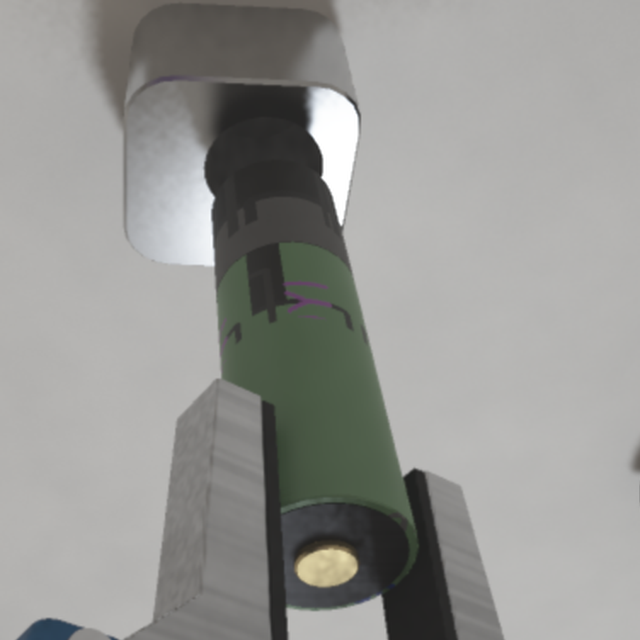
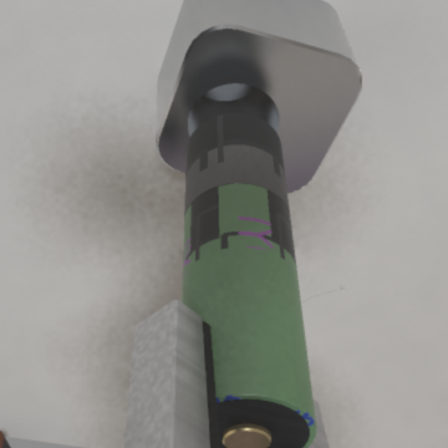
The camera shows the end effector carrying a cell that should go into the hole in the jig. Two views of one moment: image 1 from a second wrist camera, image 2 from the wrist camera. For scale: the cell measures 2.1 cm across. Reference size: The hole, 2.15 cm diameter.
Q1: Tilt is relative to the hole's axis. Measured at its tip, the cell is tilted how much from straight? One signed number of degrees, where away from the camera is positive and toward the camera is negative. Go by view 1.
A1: +2°
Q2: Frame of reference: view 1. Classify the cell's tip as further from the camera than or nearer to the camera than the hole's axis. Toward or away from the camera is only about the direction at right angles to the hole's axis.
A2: further
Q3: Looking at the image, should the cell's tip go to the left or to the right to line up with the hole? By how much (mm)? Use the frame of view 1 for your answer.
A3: left, 1 mm
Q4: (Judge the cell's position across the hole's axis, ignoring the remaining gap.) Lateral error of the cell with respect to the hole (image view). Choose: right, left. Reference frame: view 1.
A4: Right
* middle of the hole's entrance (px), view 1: (264, 169)
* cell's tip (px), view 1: (272, 211)
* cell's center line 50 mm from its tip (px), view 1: (306, 428)
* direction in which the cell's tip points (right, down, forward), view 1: [-0.04, -0.60, 0.80]
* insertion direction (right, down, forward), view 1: [-0.01, -0.63, 0.77]
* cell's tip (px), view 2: (233, 151)
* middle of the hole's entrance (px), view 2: (233, 123)
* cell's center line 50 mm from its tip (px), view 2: (241, 330)
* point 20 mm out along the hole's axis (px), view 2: (239, 175)
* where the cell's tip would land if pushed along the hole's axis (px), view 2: (230, 121)
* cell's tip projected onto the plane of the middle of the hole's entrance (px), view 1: (269, 171)
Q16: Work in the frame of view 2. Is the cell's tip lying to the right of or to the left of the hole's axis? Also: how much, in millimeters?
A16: left, 1 mm
